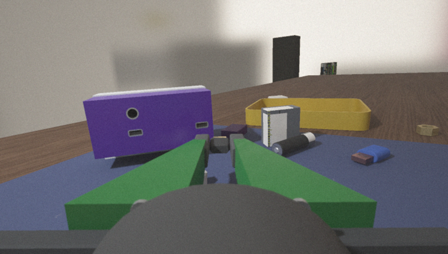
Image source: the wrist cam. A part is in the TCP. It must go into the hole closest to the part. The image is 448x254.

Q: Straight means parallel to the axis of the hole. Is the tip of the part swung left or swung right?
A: It's swung right.
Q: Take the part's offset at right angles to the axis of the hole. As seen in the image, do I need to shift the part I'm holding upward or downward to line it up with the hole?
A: upward
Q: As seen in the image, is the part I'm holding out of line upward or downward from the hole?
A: downward
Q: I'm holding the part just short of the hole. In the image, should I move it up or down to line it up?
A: up
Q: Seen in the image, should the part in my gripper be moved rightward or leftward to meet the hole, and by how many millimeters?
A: Leftward, 7 mm
